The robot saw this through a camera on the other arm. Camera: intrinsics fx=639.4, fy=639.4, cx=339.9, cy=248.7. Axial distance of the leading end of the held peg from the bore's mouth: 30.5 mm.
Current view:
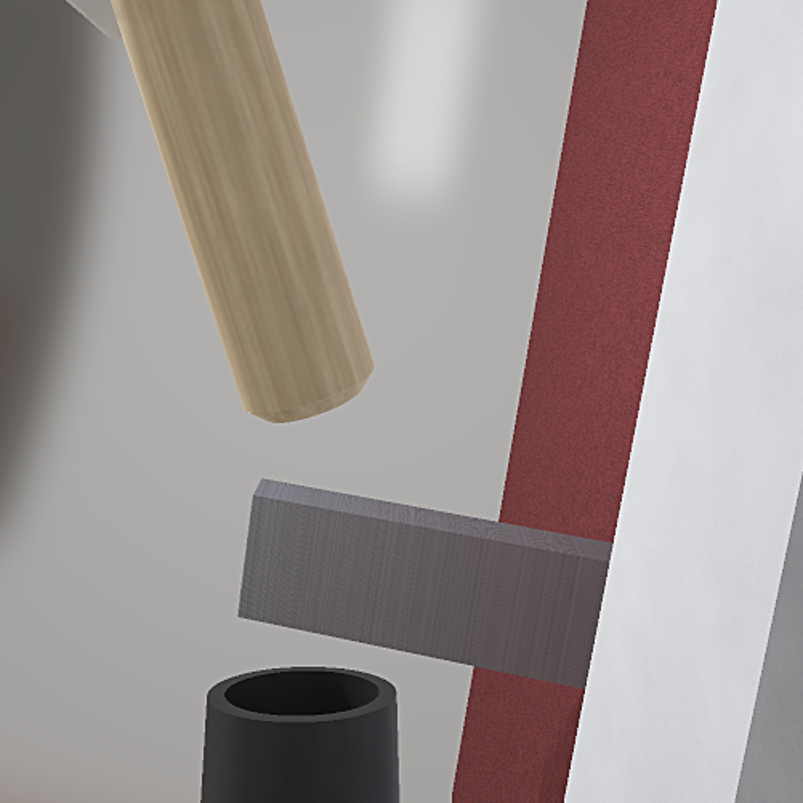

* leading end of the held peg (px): (314, 400)
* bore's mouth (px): (302, 690)
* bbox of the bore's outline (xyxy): [224, 670, 379, 715]
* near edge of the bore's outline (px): (301, 715)
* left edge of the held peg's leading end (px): (265, 416)
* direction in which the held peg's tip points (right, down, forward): [0.30, 0.95, 0.05]
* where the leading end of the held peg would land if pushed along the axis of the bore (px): (310, 710)
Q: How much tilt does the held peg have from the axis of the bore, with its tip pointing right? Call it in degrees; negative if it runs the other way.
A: 18
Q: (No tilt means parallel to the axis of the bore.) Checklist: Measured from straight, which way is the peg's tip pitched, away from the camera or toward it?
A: The tip is pitched 23° away from the camera.
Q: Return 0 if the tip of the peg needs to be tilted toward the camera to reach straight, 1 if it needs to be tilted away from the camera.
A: 0
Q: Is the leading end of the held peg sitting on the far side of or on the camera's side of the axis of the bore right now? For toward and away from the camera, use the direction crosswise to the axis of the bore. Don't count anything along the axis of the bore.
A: camera's side
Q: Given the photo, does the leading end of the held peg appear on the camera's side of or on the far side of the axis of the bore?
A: camera's side
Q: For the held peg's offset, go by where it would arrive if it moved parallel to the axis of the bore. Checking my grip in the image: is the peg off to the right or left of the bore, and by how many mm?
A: Right, 0.9 mm
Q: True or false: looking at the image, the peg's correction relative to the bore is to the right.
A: False
